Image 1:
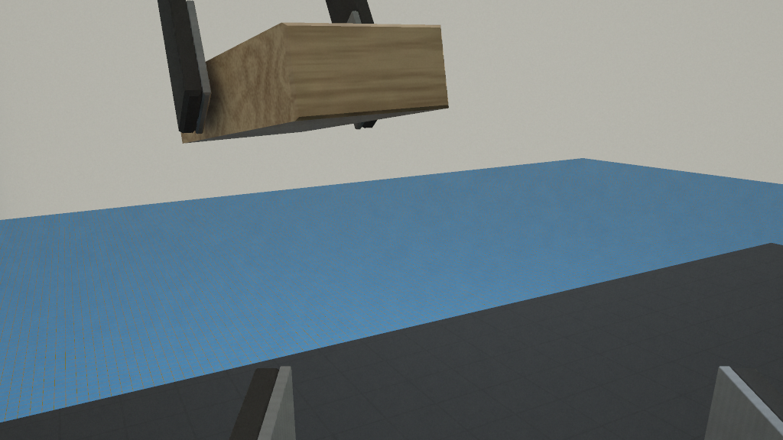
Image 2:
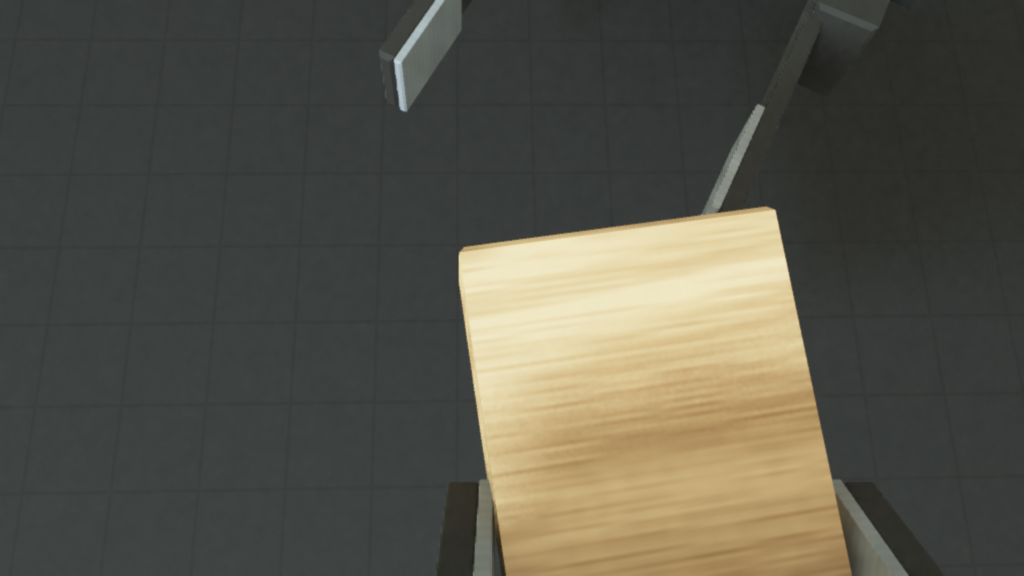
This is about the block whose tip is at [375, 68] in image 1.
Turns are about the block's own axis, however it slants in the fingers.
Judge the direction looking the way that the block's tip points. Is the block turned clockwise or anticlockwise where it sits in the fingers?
clockwise
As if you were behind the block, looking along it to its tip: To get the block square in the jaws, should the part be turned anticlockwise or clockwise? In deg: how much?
anticlockwise, 4°
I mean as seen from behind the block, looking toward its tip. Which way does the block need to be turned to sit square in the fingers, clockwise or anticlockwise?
anticlockwise
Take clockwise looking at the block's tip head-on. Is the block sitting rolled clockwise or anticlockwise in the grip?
anticlockwise
